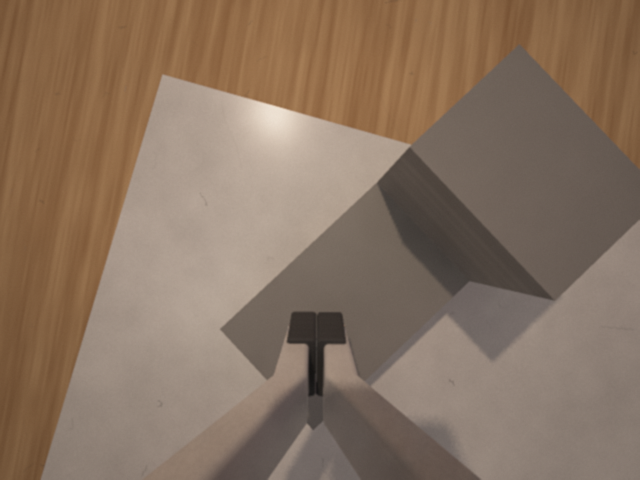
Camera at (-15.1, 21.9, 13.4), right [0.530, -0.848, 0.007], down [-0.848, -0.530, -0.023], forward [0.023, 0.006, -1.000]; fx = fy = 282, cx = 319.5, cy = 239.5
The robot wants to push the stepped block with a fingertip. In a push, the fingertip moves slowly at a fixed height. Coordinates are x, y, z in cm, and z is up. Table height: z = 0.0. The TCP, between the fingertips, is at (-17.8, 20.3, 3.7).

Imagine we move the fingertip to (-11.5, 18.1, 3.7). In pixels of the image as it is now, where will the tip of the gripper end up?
(470, 215)

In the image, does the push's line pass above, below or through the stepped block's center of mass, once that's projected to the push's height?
Through it

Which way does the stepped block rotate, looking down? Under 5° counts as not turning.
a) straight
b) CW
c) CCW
a
